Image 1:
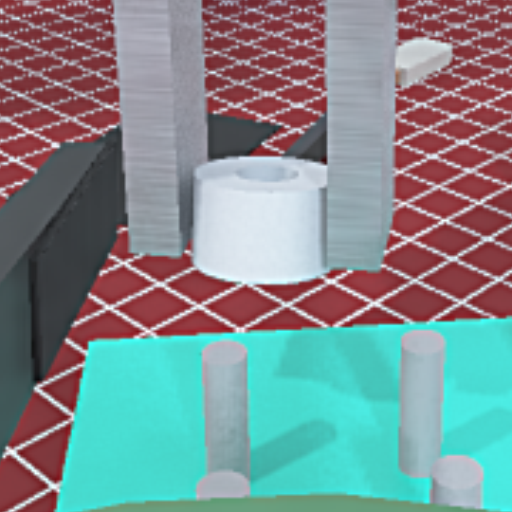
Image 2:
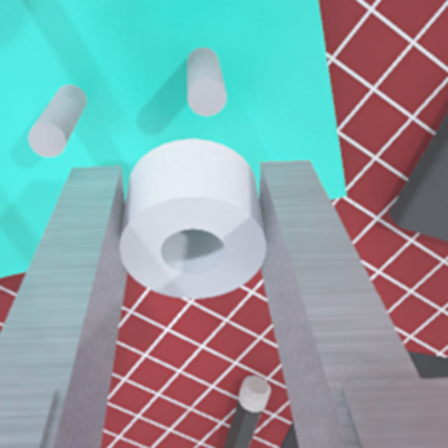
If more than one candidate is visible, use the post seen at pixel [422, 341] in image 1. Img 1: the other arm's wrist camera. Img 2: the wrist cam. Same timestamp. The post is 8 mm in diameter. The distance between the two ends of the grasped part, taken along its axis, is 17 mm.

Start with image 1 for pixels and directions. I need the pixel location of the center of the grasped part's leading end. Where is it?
(264, 261)
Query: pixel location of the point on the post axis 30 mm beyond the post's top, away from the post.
(427, 191)
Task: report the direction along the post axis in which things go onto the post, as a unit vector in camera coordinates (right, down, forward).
[-0.02, 0.94, 0.35]
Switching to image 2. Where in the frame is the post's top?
(47, 140)
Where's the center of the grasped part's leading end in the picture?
(192, 192)
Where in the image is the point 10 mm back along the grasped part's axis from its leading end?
(192, 225)
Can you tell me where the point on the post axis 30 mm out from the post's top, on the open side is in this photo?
(4, 212)
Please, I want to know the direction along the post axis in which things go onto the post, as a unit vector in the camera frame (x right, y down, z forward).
[-0.01, -0.48, 0.88]
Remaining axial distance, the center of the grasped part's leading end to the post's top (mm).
9.1 mm
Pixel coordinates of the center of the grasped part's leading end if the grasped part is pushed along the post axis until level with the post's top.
(191, 172)
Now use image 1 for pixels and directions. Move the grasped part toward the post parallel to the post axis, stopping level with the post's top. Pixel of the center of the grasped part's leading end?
(265, 303)
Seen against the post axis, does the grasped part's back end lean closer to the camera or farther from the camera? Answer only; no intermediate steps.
farther
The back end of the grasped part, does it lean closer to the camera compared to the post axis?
no
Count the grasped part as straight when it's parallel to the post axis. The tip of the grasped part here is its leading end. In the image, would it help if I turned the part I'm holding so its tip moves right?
Yes
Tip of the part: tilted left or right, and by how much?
Left by 2°
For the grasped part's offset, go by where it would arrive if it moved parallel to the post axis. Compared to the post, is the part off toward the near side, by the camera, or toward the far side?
Toward the far side, 13.3 mm.
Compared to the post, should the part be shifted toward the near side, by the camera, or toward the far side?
Toward the near side, 13.3 mm.
